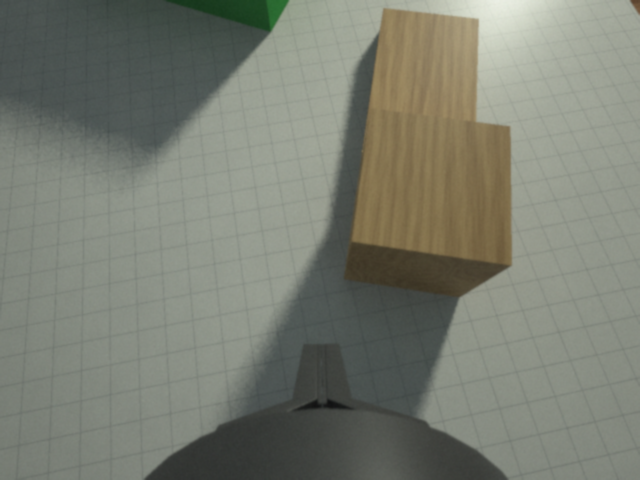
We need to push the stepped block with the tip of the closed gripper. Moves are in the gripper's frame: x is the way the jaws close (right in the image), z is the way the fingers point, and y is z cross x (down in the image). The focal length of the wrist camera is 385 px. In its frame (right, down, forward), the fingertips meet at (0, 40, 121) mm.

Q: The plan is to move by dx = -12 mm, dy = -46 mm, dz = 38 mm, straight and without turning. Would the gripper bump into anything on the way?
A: No.

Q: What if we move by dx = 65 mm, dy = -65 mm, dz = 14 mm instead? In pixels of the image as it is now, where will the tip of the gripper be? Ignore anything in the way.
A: (539, 147)

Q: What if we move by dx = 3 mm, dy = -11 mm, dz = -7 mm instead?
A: (331, 349)
